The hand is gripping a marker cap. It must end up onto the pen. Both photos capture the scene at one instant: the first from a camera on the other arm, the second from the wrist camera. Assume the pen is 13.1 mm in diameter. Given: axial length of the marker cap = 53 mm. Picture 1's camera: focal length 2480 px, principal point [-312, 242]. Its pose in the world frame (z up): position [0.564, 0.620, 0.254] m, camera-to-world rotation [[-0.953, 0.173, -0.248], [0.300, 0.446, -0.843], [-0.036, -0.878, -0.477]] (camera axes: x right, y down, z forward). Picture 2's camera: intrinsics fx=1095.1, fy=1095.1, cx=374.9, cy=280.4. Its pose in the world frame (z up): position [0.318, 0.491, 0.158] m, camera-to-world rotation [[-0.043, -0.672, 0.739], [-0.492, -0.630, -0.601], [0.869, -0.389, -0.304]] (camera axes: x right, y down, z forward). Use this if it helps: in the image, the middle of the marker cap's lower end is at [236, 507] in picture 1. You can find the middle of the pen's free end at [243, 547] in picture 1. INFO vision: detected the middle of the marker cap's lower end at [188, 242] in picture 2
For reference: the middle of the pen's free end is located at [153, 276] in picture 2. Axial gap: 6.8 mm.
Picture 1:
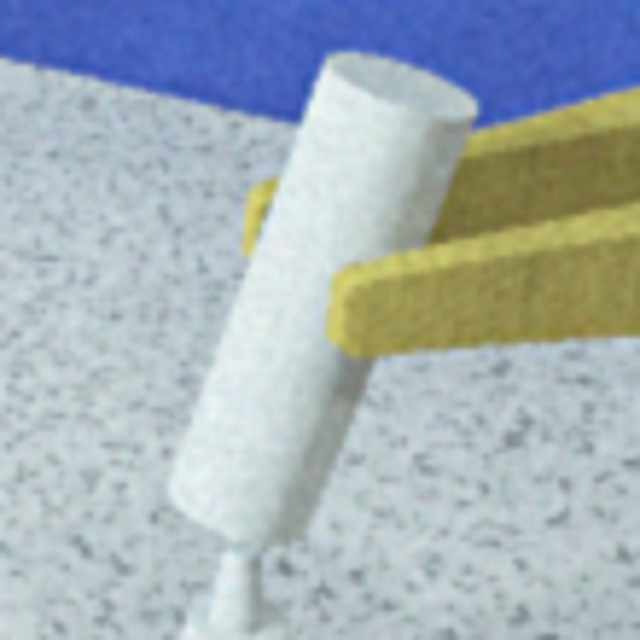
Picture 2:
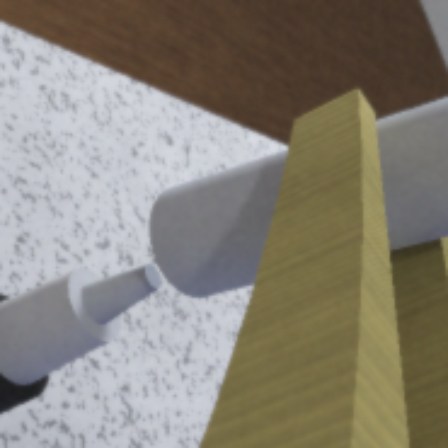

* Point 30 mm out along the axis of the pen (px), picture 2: [331, 190]
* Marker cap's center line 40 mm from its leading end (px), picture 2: [428, 173]
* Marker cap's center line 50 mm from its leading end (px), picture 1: [391, 113]
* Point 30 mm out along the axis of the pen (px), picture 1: [263, 325]
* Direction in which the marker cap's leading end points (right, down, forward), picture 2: [-0.84, 0.20, 0.51]
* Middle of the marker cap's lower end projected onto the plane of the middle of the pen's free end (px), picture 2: [149, 261]
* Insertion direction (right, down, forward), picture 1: [0.04, 0.88, 0.48]
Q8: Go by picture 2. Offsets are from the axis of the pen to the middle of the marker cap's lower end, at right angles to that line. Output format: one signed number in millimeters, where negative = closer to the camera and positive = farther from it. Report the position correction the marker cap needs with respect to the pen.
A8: -1.1
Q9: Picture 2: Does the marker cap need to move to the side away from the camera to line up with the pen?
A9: No
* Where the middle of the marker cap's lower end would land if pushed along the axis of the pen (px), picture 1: [232, 556]
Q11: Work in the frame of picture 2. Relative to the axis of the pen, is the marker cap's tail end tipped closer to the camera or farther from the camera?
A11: Closer
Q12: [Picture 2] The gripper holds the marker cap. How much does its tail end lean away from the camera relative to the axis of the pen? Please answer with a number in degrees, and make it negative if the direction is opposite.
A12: -14
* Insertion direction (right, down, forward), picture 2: [-0.87, 0.39, 0.30]
